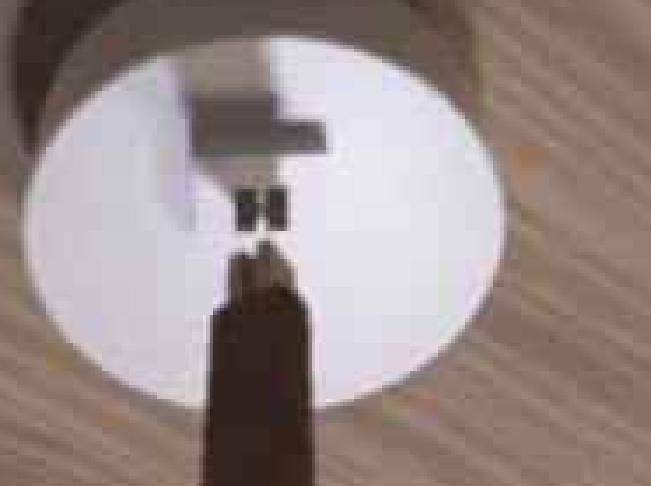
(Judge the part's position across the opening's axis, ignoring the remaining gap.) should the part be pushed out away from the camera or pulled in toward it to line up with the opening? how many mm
pulled in toward the camera, 2.0 mm

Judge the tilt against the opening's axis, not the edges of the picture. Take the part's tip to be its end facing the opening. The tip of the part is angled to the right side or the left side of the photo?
It is angled to the right side.

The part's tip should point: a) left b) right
a

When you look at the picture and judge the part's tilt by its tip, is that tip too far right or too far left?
The tip is too far right.

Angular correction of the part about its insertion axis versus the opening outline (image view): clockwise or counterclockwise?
clockwise

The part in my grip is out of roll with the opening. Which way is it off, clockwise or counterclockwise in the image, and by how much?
Counterclockwise, by 31°.

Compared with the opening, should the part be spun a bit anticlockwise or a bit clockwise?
clockwise
